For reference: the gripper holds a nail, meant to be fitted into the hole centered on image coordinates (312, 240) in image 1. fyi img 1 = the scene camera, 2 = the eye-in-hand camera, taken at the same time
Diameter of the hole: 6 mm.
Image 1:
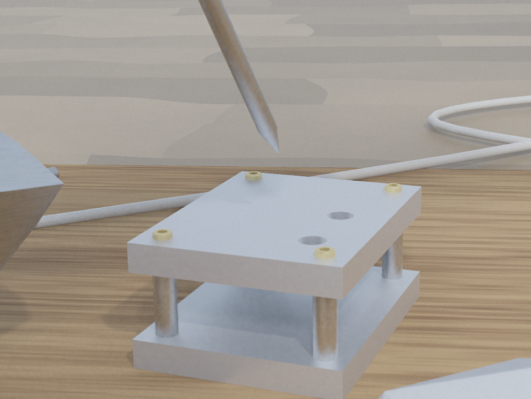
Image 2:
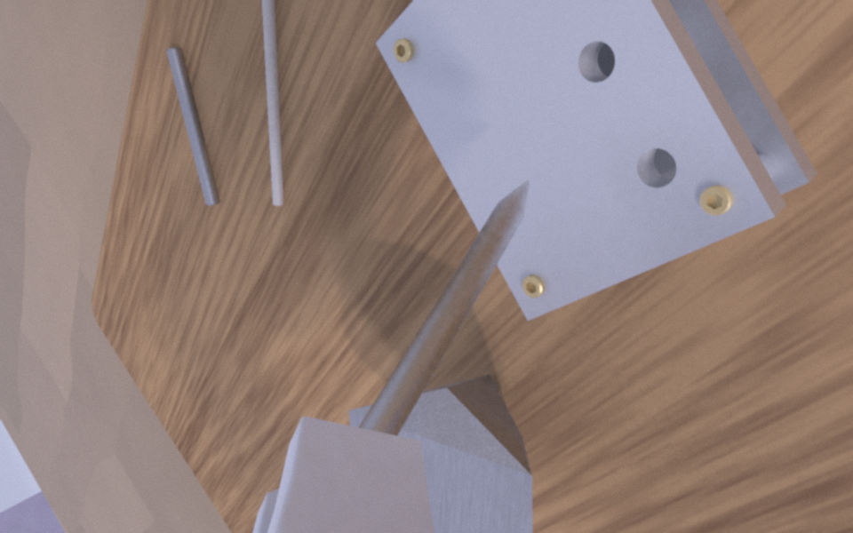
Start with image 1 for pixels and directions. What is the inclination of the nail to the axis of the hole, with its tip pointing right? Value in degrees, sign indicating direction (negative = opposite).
+19
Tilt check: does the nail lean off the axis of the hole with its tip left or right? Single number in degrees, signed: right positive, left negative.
+19
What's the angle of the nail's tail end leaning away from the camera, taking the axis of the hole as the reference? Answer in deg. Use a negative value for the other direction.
-21
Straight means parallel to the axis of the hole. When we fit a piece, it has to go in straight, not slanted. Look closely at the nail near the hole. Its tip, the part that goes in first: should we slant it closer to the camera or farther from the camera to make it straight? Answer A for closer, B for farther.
A
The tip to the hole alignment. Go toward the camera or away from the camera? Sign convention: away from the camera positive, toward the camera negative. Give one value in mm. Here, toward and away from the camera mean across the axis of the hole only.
-10.1
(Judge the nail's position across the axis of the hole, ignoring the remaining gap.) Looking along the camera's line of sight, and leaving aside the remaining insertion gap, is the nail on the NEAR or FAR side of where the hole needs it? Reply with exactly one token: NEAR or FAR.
FAR
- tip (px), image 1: (278, 151)
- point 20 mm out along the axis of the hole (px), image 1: (311, 146)
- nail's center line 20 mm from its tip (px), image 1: (243, 74)
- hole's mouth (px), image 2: (656, 168)
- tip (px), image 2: (527, 181)
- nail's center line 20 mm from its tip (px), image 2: (466, 284)
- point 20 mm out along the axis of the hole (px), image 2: (595, 199)
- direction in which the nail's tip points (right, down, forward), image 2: [0.47, -0.72, 0.50]
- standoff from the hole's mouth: 16.4 mm
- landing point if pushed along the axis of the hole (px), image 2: (581, 159)
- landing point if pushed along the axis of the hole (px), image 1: (279, 226)
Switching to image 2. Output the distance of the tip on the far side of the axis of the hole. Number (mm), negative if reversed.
+10.7
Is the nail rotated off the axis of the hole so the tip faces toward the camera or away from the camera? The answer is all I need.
toward
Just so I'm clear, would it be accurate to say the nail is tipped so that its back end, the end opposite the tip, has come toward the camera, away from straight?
No
